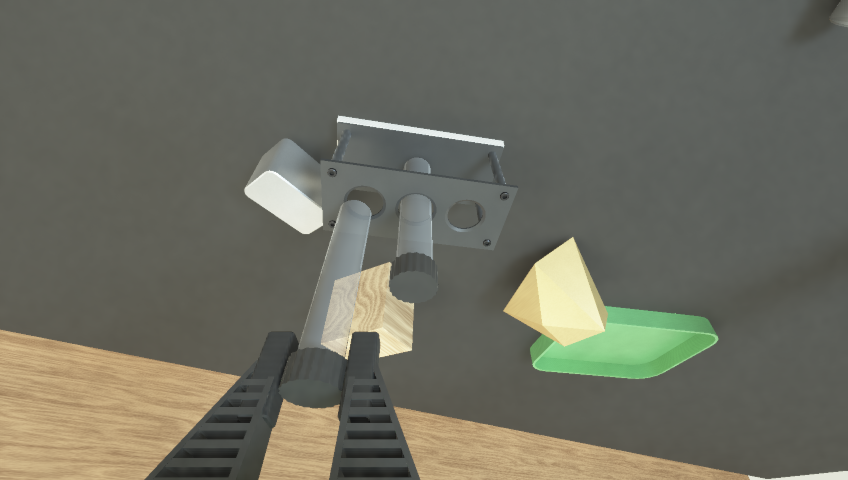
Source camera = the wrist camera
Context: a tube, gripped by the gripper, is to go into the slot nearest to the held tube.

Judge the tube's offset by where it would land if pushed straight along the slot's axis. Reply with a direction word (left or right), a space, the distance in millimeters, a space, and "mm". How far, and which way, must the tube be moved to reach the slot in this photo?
right 3.5 mm
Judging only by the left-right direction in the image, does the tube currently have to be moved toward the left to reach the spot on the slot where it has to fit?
No
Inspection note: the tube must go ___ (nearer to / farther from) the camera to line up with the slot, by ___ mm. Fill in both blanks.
Nearer to, 5.4 mm
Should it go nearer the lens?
Yes
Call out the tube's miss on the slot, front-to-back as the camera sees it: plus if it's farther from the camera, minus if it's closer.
+5.4 mm
